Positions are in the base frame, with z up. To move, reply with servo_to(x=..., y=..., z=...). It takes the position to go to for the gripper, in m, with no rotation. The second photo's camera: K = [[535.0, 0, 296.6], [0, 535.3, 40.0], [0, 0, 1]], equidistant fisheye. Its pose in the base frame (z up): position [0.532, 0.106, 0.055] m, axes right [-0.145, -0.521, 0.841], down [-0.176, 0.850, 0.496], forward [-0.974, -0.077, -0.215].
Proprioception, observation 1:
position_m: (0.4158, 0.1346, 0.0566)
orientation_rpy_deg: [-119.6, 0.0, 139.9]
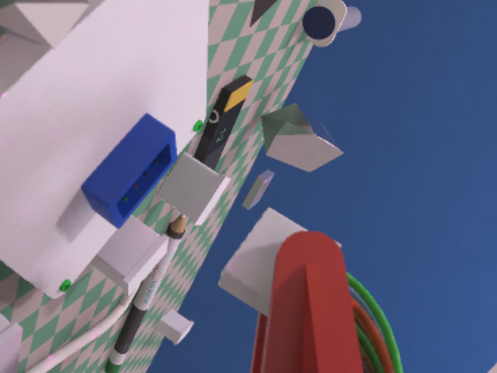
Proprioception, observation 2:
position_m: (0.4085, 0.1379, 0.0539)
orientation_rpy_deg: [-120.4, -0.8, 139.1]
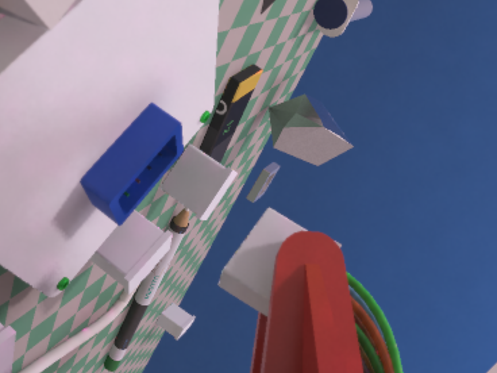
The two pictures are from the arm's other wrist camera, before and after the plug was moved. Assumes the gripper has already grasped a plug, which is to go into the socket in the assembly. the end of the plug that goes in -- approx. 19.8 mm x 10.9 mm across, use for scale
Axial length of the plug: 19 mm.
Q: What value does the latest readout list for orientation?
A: [-120.4, -0.8, 139.1]
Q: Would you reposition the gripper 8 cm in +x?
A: servo_to(x=0.4885, y=0.1379, z=0.0539)
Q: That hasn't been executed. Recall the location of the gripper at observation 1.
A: (0.4158, 0.1346, 0.0566)
